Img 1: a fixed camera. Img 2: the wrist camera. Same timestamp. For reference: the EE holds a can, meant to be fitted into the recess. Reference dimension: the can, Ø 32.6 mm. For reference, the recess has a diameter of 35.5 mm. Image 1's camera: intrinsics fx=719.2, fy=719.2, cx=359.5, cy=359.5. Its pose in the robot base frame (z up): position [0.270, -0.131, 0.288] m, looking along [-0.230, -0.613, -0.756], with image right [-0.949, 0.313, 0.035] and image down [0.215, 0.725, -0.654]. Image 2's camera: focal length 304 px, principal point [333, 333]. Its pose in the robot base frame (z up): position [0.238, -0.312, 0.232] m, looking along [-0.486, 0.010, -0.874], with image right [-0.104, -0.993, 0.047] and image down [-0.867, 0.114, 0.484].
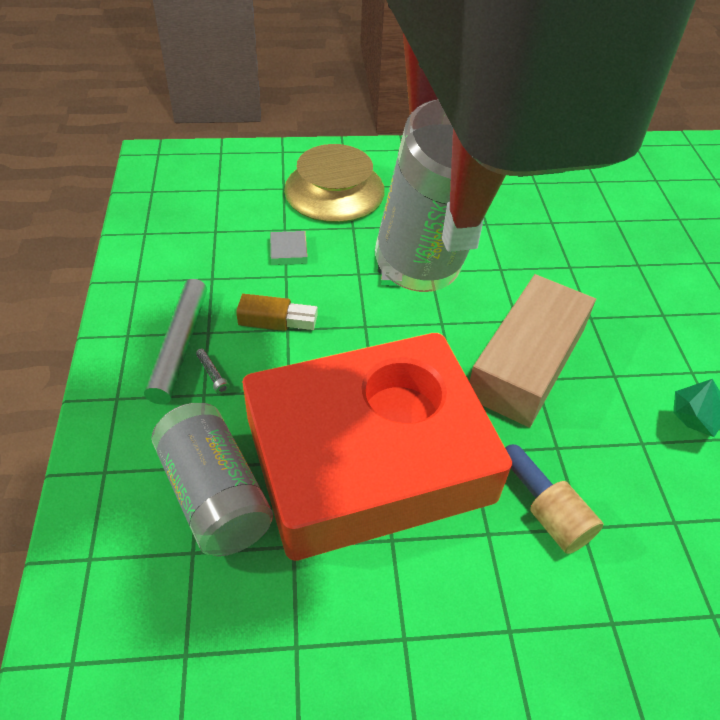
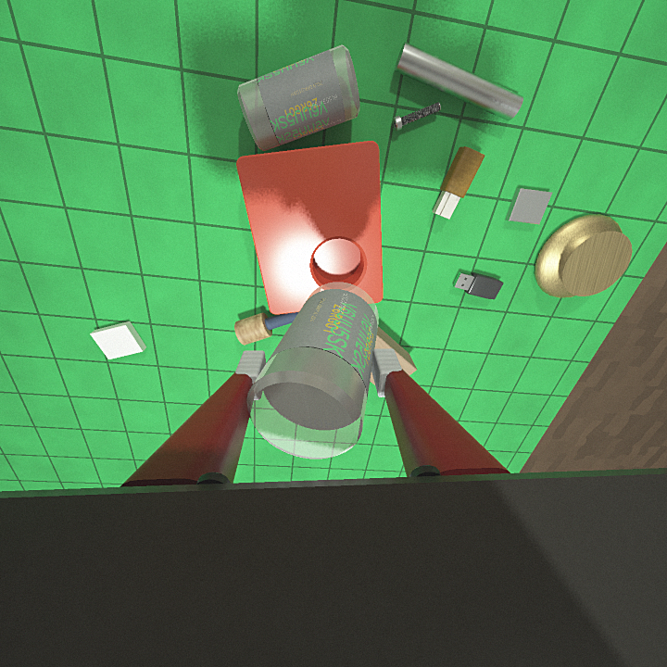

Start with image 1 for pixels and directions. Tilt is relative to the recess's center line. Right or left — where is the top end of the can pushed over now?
It is pushed over to the right.

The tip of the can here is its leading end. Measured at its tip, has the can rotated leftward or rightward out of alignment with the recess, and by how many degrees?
Leftward, 7°

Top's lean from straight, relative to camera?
12° toward the camera.

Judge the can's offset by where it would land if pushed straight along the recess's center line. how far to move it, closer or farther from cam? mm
farther, 4 mm

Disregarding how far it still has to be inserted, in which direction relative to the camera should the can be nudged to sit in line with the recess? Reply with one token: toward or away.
away
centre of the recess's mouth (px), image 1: [404, 389]
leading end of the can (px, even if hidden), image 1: [417, 257]
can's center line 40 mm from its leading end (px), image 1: [442, 184]
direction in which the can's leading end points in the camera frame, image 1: [-0.13, 0.46, 0.88]
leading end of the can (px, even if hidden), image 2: [341, 315]
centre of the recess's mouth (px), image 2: [338, 266]
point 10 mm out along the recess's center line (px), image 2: [339, 270]
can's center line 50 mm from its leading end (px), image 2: [312, 392]
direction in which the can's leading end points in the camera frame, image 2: [0.20, -0.51, 0.84]
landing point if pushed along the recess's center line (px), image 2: [332, 262]
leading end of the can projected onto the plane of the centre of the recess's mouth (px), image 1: [400, 396]

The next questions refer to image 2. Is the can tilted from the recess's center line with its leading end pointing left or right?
right

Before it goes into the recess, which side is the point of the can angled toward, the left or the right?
It's angled toward the right.
